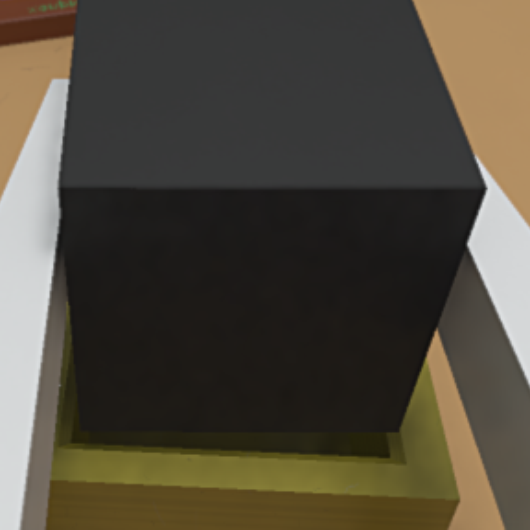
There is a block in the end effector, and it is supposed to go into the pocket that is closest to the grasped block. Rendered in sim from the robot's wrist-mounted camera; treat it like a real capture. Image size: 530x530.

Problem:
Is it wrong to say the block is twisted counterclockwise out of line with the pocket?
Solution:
No
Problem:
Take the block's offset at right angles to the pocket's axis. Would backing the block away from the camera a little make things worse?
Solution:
No
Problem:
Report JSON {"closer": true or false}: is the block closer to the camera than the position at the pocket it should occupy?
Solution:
{"closer": true}
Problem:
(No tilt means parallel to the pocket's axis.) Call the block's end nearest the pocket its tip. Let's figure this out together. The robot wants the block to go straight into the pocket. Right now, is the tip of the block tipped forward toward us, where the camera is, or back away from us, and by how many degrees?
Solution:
Back away from us, 3 degrees.
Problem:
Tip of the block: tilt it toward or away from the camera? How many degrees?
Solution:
Toward, 3°
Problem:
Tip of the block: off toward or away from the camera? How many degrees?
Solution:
Away, 3°
